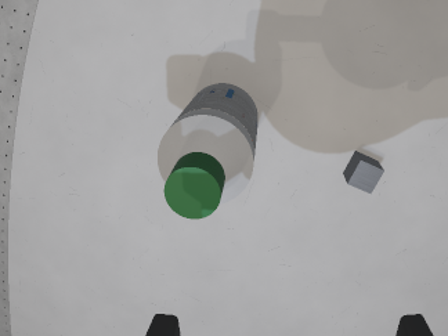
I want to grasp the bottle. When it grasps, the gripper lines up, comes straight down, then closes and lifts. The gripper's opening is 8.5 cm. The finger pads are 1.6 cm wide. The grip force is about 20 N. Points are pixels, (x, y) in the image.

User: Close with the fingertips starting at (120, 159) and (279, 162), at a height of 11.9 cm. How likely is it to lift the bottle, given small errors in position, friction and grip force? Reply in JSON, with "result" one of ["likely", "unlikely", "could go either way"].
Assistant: {"result": "could go either way"}
